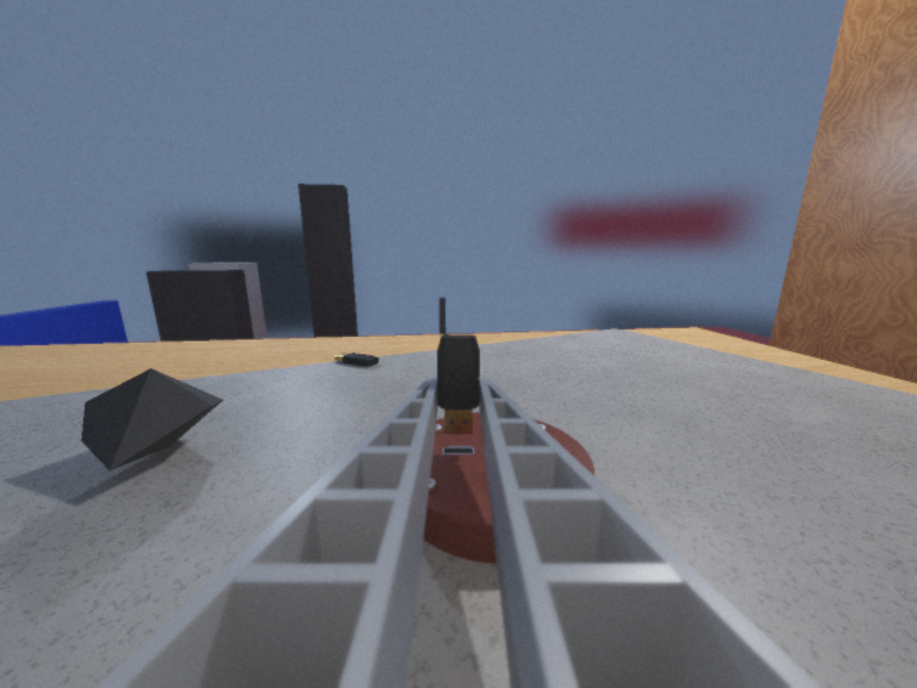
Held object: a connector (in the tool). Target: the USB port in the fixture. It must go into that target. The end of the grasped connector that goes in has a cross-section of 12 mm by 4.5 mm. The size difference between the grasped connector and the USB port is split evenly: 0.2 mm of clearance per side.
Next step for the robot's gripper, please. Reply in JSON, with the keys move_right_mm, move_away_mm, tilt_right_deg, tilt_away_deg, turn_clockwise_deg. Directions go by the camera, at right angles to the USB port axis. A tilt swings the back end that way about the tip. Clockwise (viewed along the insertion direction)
{"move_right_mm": -0.1, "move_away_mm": 0.1, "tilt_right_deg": 0, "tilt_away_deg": 0, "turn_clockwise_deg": 0}
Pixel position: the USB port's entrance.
x=458, y=450
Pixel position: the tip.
x=458, y=431
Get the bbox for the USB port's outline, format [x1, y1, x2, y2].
[444, 447, 472, 453]
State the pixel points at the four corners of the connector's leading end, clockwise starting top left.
x=444, y=429, x=472, y=429, x=472, y=434, x=444, y=434
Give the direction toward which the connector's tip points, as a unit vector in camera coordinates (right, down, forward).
[0.00, 0.97, 0.24]
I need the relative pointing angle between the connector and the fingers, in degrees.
90 degrees
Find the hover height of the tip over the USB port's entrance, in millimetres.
9.1 mm
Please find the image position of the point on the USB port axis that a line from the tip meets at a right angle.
x=458, y=431
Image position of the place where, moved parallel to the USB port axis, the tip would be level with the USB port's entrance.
x=458, y=450
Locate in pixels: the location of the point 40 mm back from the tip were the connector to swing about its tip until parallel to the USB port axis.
x=458, y=341
